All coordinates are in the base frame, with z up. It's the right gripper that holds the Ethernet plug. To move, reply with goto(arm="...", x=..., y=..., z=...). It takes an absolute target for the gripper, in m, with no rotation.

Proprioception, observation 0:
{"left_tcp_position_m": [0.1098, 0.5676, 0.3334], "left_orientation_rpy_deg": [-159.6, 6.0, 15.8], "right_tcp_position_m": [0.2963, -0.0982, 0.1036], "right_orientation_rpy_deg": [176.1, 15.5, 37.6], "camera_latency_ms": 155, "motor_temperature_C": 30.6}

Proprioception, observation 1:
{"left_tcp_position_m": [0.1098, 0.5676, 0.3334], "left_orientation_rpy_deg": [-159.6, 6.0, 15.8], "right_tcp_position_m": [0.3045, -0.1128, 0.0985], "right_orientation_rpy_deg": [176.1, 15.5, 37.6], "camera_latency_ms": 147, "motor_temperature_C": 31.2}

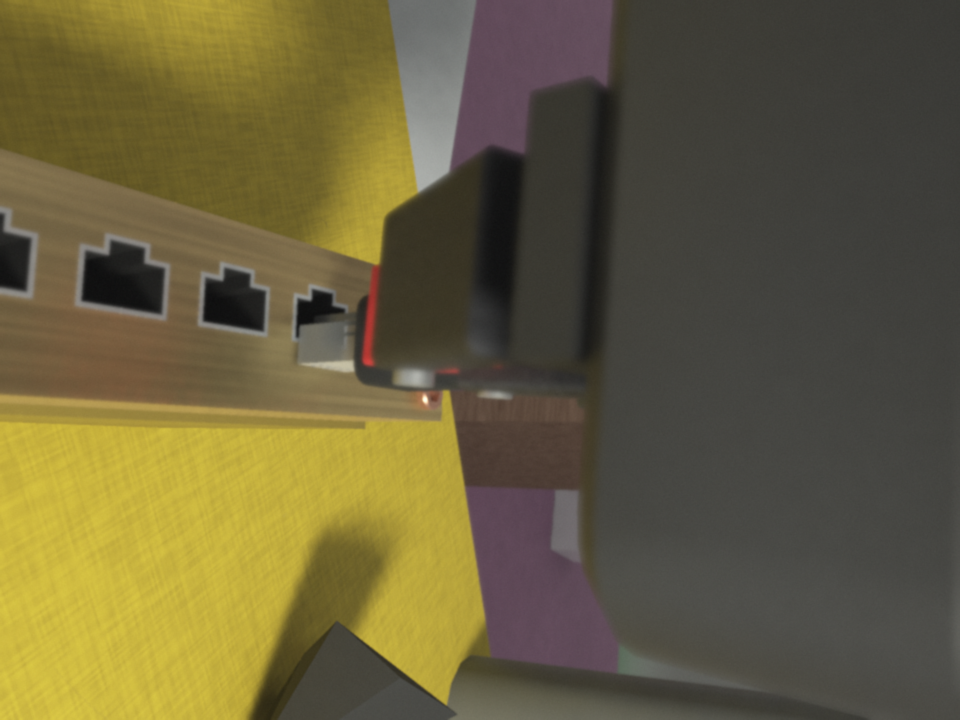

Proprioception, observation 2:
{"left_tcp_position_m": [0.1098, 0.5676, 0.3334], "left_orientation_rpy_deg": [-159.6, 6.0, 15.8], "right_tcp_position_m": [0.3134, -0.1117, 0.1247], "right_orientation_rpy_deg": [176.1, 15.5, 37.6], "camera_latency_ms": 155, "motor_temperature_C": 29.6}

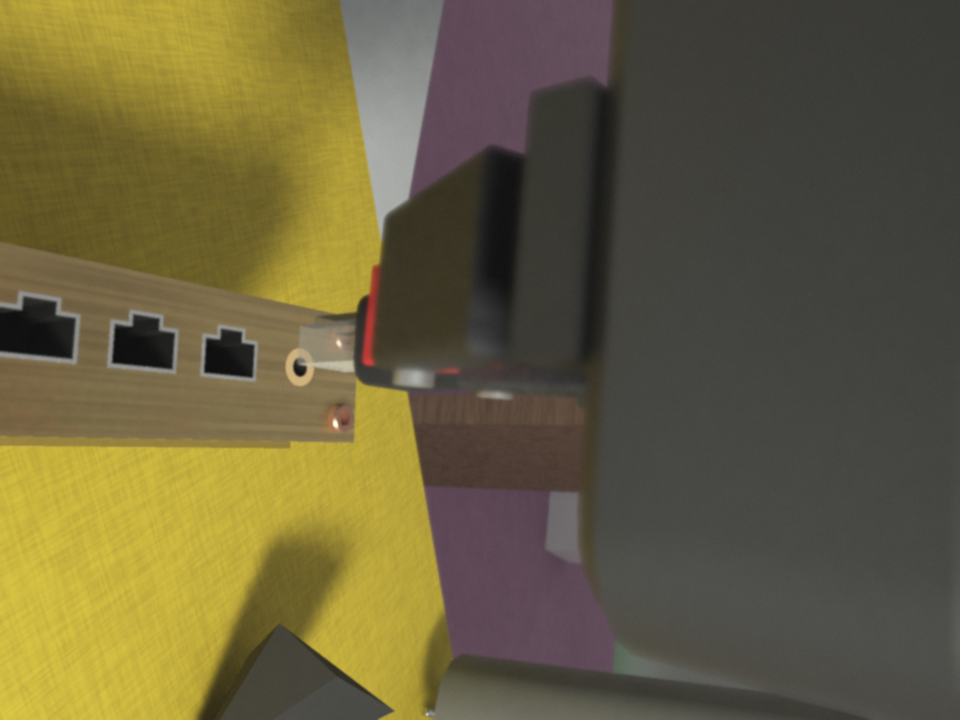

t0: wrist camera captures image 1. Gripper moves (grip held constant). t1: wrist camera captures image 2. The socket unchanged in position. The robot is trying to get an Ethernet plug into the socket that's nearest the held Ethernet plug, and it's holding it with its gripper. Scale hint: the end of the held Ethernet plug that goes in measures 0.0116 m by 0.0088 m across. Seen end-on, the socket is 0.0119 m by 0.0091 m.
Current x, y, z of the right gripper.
[0.3134, -0.1117, 0.1247]

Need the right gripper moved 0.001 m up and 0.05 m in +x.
goto(arm="right", x=0.3634, y=-0.1117, z=0.1257)
